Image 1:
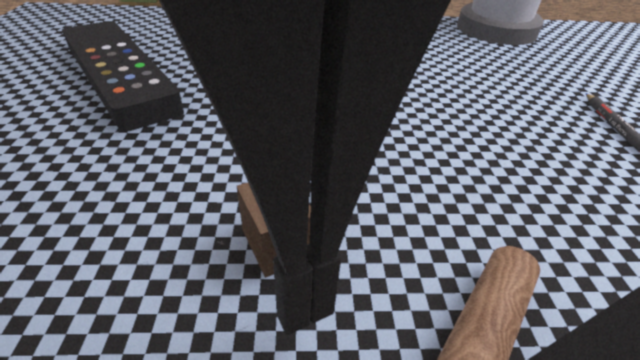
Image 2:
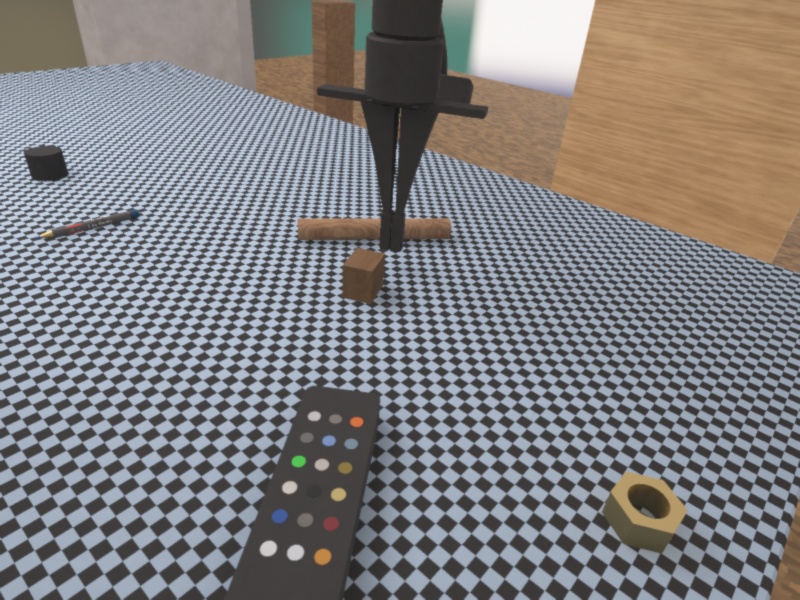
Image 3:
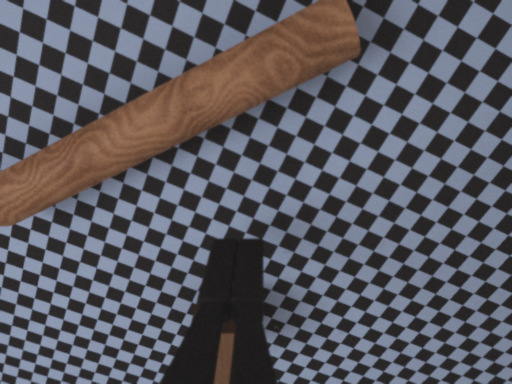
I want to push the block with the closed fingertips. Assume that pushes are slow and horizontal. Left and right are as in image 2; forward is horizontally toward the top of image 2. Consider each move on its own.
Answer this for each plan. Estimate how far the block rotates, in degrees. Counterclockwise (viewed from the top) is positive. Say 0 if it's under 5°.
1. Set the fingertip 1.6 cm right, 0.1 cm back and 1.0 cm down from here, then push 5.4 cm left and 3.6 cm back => 32
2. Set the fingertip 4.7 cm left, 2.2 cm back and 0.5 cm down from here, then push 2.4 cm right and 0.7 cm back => -37
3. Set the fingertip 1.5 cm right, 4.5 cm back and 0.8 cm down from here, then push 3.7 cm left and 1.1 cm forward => 55
